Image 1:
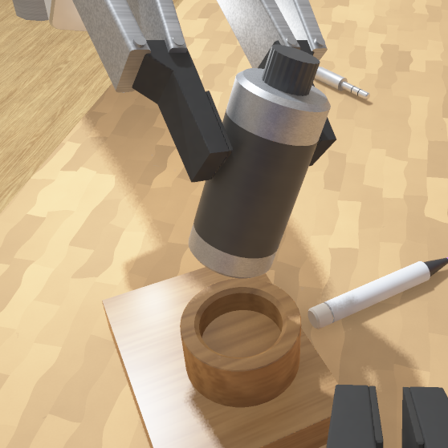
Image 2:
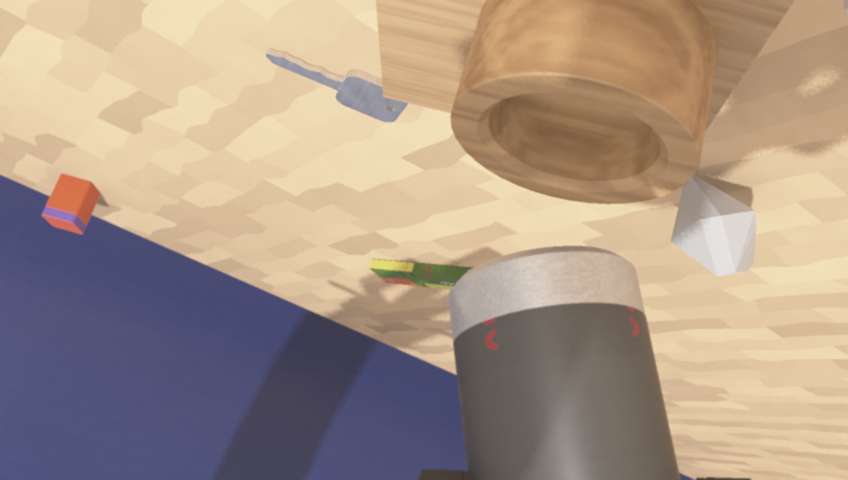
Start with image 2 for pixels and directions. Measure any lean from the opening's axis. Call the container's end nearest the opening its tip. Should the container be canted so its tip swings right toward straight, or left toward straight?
Right
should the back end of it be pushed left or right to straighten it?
left
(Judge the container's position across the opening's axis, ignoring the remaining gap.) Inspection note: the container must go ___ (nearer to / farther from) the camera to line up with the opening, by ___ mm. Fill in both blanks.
Farther from, 7.9 mm
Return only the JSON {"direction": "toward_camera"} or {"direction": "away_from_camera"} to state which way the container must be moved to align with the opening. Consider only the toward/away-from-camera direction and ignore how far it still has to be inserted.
{"direction": "away_from_camera"}
